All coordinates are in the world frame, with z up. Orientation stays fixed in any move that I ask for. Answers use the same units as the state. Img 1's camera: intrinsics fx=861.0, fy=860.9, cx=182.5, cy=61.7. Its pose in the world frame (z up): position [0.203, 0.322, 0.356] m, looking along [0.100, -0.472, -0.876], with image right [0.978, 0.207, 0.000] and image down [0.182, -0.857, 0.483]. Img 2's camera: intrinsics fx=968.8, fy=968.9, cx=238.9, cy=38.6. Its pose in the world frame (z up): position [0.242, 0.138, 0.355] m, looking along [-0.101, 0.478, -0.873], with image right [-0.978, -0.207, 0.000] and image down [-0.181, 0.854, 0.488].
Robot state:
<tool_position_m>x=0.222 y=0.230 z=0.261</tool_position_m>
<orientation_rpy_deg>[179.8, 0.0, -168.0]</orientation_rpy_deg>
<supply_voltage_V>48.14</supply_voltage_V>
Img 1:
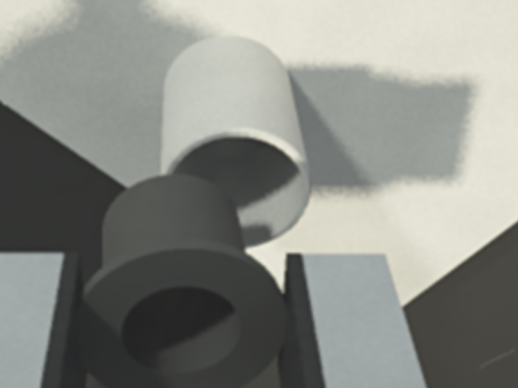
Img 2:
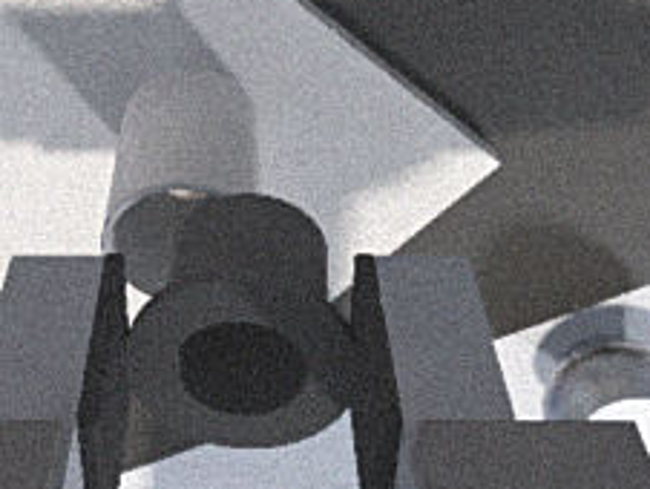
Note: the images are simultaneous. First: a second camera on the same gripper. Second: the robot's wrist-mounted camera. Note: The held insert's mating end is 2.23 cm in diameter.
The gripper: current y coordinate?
0.230
